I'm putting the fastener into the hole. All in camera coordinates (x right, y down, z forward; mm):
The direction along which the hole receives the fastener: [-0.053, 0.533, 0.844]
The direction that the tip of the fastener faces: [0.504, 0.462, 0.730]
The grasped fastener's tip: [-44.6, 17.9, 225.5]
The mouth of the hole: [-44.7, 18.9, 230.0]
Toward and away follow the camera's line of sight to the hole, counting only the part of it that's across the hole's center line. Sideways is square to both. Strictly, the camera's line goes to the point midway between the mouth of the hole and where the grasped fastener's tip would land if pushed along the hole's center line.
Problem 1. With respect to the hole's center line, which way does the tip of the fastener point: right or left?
Right
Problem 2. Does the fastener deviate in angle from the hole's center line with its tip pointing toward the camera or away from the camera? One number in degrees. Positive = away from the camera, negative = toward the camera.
-11
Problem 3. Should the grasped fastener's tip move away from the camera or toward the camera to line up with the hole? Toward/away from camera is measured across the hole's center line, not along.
Away
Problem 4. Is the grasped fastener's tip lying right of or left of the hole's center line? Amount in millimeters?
Left, 1 mm
